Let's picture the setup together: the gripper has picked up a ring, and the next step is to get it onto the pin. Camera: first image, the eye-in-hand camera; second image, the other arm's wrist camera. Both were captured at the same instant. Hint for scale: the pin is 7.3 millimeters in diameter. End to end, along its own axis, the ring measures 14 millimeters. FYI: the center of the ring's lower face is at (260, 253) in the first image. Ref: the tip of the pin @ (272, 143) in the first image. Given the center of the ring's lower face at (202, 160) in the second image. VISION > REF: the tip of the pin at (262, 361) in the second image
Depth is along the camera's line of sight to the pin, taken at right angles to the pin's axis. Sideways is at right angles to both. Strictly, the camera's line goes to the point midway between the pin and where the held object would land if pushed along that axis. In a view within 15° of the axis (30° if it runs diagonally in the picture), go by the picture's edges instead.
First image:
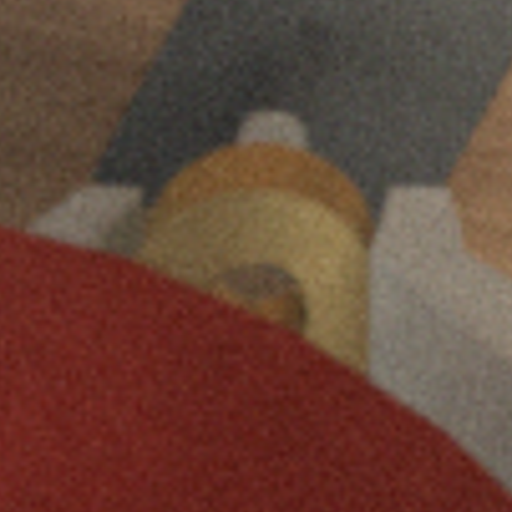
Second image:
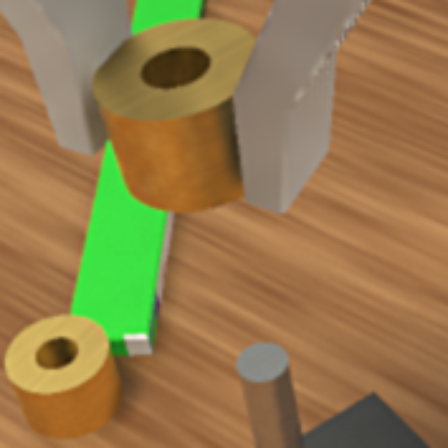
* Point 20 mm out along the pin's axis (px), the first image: (250, 197)
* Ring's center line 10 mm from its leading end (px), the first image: (255, 296)
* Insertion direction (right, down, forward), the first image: [-0.06, -0.14, 0.99]
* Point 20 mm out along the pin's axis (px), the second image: (241, 259)
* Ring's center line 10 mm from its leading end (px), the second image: (183, 94)
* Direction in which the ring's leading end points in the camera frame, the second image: [0.16, 0.71, 0.69]
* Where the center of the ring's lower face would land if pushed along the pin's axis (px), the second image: (245, 356)
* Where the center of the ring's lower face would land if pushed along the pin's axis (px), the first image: (297, 143)
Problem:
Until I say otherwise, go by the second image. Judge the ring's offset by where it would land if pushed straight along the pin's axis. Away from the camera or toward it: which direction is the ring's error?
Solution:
Away from the camera.
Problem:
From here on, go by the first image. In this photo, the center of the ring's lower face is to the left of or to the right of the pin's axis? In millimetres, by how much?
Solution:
Right, 2.6 mm
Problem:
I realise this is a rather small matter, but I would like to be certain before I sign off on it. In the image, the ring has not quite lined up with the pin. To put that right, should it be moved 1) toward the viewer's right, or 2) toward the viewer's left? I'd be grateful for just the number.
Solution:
2
